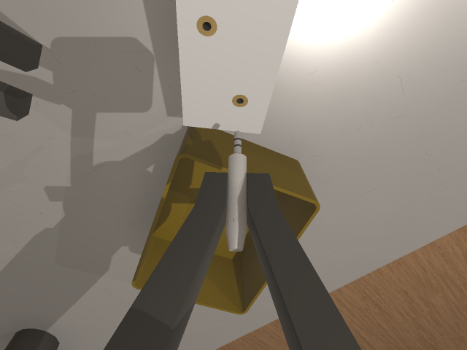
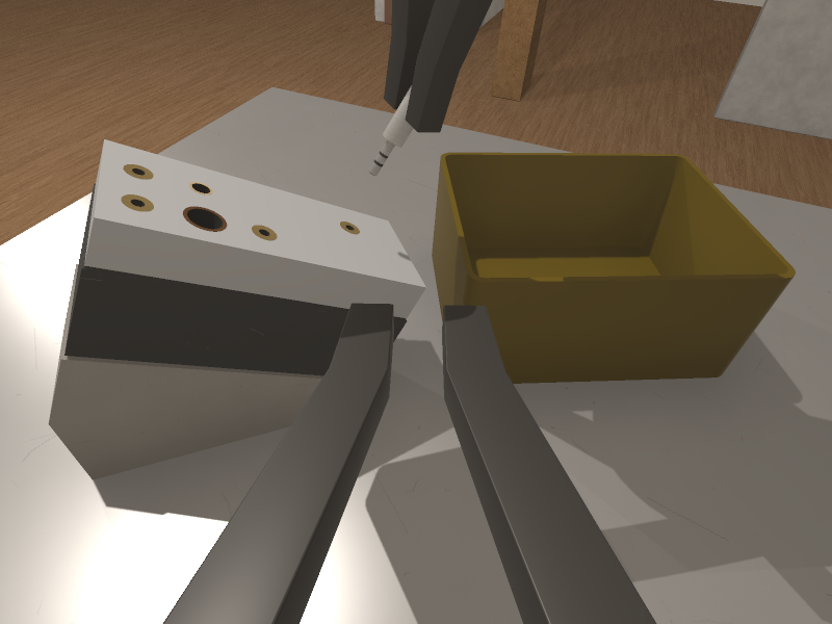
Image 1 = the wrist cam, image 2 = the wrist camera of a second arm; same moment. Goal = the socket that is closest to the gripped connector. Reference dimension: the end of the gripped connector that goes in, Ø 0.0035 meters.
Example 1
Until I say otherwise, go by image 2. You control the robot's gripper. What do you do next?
Tilt the gripped connector's back end 4.6° left and 4.6° toward the camera, pivoting on its tip. Move the gripped connector 2 mm right and 1 mm away from the camera. Then slide it straight in.

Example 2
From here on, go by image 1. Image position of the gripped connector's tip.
(238, 132)

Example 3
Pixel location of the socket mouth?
(240, 101)

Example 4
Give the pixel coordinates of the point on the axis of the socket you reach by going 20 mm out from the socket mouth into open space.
(238, 129)

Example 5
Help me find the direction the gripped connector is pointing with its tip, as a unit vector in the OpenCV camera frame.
[0.02, -0.89, 0.45]

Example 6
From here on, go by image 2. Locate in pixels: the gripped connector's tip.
(372, 173)

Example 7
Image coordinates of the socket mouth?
(349, 227)

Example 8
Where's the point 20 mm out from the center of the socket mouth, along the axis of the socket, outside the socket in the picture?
(371, 184)

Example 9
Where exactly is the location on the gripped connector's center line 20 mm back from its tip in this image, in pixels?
(401, 125)

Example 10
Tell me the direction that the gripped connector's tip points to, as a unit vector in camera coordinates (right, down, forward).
[-0.54, 0.74, 0.40]

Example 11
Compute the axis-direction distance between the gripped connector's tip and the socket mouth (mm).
24 mm

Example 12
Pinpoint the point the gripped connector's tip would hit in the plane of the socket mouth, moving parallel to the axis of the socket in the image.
(345, 227)

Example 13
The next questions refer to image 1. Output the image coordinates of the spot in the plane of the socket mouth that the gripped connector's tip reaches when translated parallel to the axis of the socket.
(239, 98)
